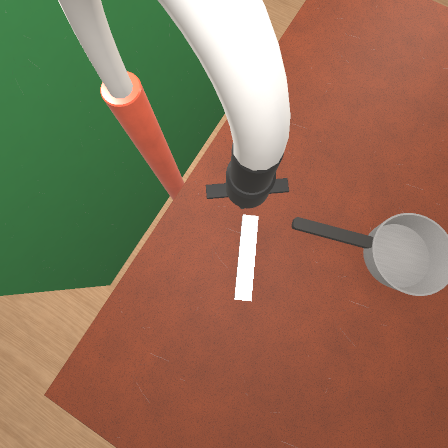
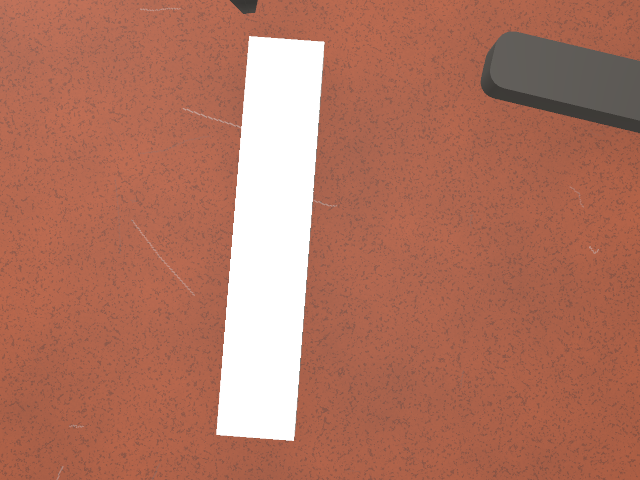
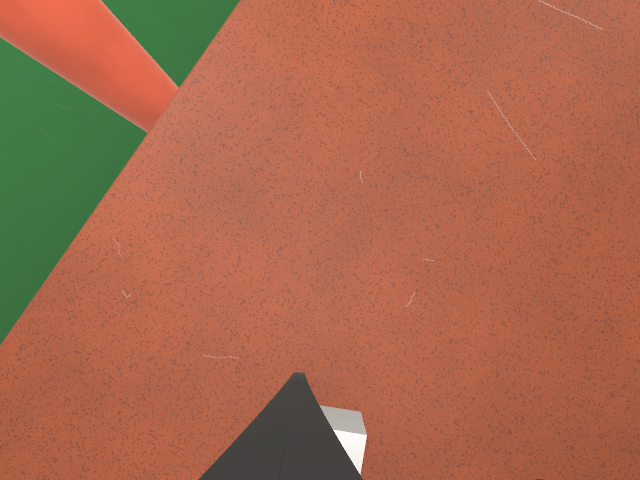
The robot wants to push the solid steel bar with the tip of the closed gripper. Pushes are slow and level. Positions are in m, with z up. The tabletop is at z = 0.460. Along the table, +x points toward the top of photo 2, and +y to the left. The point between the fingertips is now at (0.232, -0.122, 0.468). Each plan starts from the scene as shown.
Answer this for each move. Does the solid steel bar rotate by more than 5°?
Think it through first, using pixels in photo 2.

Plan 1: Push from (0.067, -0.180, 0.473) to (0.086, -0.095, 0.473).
Center of mass: (272, 236)
Path: (388, 399) to (180, 352)
Looking along the push, its line passes 0.055 m left of the center of mass.
Pushing on the left turns it clockwise.
Answer: Yes

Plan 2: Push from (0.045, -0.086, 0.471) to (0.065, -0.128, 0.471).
Center of mass: (272, 236)
Path: (159, 453) to (261, 402)
Looking along the push, its line passes 0.060 m right of the center of mass.
Pushing on the right turns it counterclockwise.
Answer: Yes

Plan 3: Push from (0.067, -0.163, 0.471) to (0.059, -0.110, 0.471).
Center of mass: (272, 236)
Path: (346, 398) to (217, 419)
Looking along the push, its line passes 0.071 m left of the center of mass.
Pushing on the left turns it clockwise.
Answer: Yes

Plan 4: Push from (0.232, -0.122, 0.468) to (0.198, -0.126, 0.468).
Center of mass: (272, 236)
Path: (248, 8) to (258, 87)
Looking along the push, its line passes 0.001 m left of the center of mass.
That leaves almost no lever to turn it.
Answer: No
